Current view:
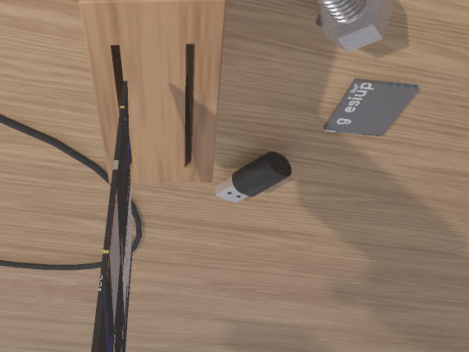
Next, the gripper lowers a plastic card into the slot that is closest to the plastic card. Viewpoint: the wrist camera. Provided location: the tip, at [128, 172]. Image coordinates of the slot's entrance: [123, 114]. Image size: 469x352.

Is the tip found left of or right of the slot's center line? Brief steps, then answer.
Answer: Tip at [128, 172], slot at [123, 114]
Gap along the axis ≈ 18.1 mm
Pushed straight in, it lands at [130, 110]
Its miss has a component of 7.3 px right
Scale that way ≈ 3.87 px/mm
Offset = 7.3 / 3.87 = 1.9 mm
Final answer: right
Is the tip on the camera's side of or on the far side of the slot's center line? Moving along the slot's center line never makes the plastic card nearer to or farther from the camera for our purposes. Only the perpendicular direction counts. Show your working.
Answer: Tip at [128, 172], slot at [123, 114]
Gap along the axis ≈ 18.1 mm
Pushed straight in, it lands at [130, 110]
Its miss has a component of 4.5 px towards the camera
Scale that way ≈ 2.22 px/mm
Offset = 4.5 / 2.22 = 2.0 mm
Final answer: camera's side
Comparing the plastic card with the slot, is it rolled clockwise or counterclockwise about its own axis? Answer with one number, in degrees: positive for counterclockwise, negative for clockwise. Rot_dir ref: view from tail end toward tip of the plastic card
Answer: -1
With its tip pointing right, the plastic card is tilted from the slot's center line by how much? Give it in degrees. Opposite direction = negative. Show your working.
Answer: Tip at [128, 172]
30 mm back along its center line: [119, 275]
If it were straight, that would be at [124, 298]
The difference has a component of 5.8 px left
At about 4.87 px/mm, that's 5.8 / 4.87 = 1.2 mm
Its tail end leans asin(1.2 / 30) = 2° that way, so its tip points right
Final answer: 2
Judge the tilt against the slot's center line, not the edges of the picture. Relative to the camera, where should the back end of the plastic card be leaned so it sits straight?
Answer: Away from the camera
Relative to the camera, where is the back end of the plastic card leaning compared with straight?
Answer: Toward the camera
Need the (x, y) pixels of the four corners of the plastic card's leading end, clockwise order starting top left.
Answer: [123, 85], [127, 85], [132, 245], [129, 244]
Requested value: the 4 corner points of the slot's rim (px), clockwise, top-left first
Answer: [110, 46], [119, 45], [132, 167], [125, 167]
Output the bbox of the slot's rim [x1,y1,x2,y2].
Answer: [110, 45, 132, 167]
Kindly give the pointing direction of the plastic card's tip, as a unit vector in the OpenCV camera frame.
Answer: [0.02, -0.54, 0.84]
